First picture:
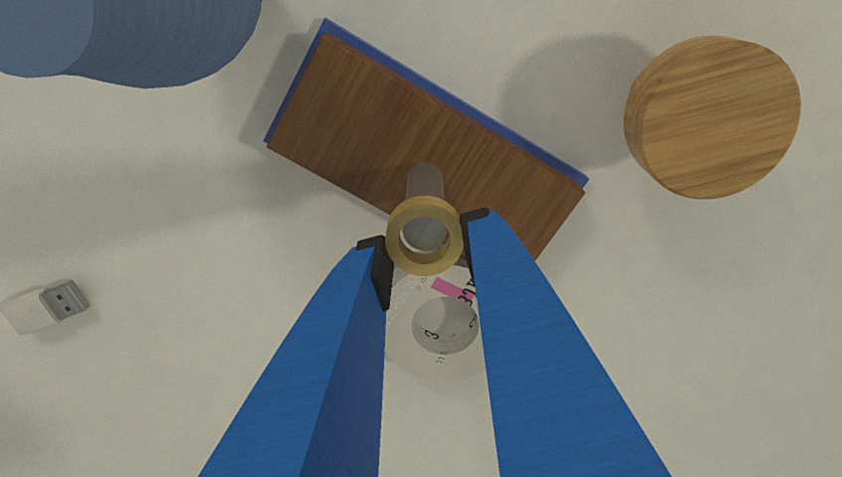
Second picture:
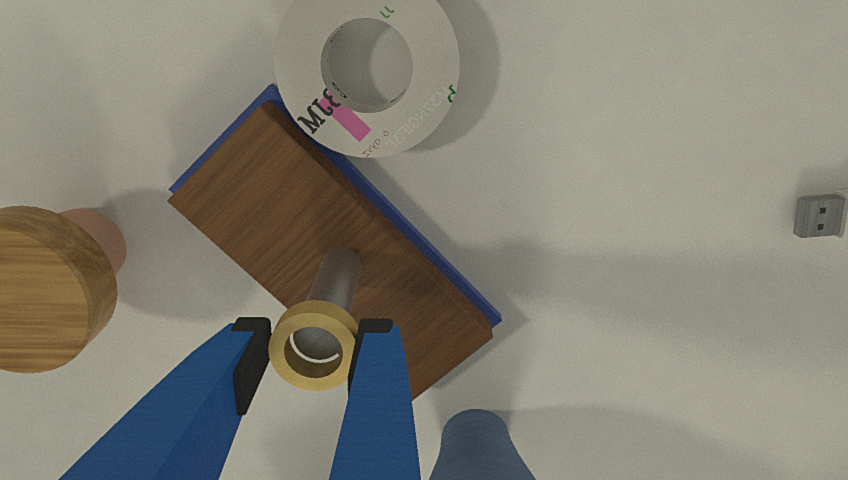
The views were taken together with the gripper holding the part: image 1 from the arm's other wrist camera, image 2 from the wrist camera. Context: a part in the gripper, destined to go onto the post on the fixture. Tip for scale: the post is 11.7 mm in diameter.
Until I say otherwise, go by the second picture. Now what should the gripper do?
It's lined up and straight, so push it straight on.
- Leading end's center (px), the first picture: (424, 231)
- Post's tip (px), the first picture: (424, 230)
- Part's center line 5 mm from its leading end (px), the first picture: (424, 238)
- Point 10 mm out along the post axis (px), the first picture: (424, 246)
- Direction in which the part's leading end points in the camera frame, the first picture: [0.01, -0.40, 0.92]
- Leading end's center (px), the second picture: (318, 338)
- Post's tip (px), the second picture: (318, 338)
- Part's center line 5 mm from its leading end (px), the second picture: (314, 349)
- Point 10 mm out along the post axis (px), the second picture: (310, 361)
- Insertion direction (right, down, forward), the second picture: [0.01, -0.36, 0.93]
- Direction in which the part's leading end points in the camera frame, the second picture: [0.01, -0.36, 0.93]
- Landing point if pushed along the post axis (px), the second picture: (318, 337)
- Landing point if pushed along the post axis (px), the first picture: (424, 230)
